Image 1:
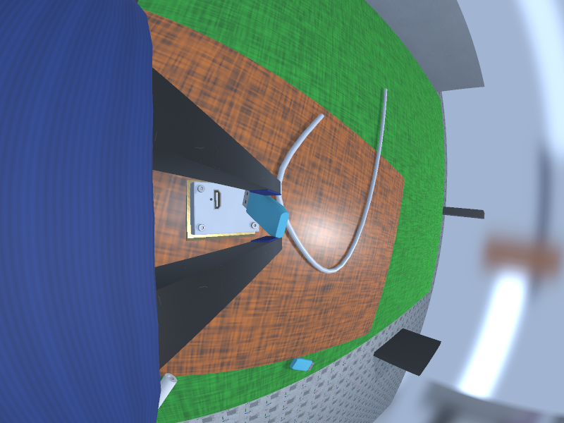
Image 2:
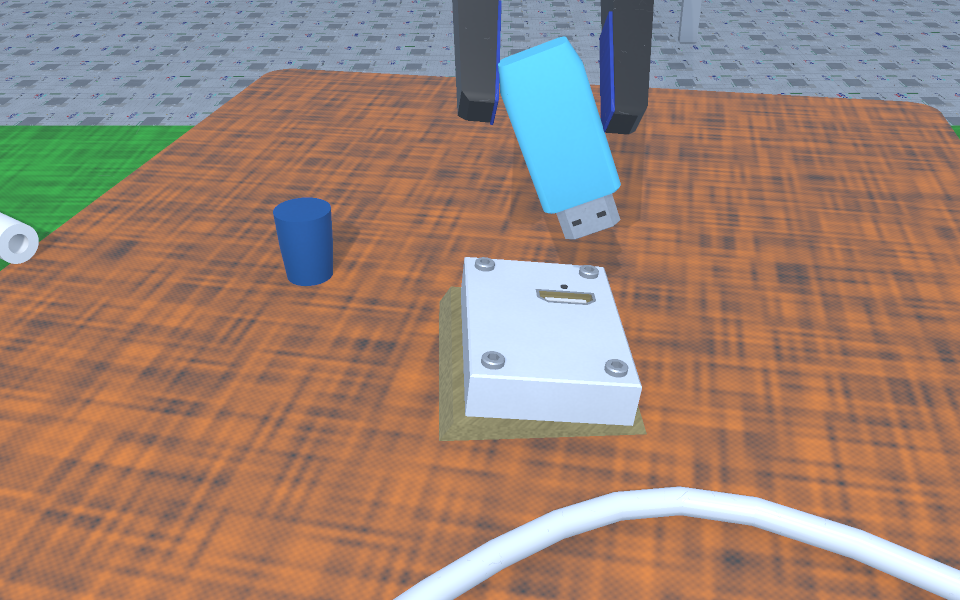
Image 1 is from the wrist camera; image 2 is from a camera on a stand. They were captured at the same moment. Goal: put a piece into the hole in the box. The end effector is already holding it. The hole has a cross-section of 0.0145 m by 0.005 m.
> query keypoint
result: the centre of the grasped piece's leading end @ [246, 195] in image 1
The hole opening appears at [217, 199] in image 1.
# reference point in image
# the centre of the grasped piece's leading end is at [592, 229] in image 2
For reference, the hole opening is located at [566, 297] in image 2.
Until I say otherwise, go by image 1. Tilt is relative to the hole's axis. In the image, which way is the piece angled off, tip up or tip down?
Tip up
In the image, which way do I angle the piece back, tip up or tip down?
Tip down
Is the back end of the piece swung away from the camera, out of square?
No
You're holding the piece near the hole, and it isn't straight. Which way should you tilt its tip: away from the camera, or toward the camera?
toward
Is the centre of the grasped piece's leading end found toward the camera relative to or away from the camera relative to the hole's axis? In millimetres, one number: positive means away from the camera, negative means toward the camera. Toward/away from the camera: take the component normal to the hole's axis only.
12
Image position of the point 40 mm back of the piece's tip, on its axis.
[276, 220]
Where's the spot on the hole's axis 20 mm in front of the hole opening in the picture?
[227, 197]
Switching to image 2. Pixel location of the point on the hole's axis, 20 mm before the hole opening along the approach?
[578, 231]
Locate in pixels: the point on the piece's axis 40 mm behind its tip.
[541, 77]
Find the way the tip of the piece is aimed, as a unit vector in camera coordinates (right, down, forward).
[0.34, 0.80, 0.49]
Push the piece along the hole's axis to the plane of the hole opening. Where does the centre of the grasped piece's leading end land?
[575, 321]
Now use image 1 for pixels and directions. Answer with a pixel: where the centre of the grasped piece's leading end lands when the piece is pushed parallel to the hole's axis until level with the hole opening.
[231, 198]
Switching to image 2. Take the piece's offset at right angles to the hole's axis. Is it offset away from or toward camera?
Toward
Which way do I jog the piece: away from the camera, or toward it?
away
